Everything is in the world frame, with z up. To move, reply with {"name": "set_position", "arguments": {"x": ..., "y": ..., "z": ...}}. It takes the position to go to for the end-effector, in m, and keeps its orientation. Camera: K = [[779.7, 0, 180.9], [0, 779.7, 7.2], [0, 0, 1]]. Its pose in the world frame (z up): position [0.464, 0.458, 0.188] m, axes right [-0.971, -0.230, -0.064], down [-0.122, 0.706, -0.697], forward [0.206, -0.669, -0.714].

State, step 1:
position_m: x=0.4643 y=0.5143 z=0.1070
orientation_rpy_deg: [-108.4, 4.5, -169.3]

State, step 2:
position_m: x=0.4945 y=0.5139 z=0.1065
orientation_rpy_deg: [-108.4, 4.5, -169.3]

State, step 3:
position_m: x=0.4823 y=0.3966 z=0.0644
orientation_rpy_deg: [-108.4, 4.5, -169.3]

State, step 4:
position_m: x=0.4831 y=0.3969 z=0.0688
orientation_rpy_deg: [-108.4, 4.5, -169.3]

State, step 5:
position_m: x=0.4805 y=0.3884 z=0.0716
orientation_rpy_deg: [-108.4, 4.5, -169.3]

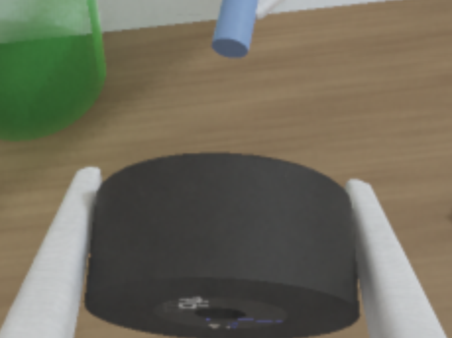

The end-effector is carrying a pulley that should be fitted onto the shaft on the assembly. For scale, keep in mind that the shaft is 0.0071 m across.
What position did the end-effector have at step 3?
x=0.4823 y=0.3966 z=0.0644

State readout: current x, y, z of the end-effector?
x=0.4805 y=0.3884 z=0.0716
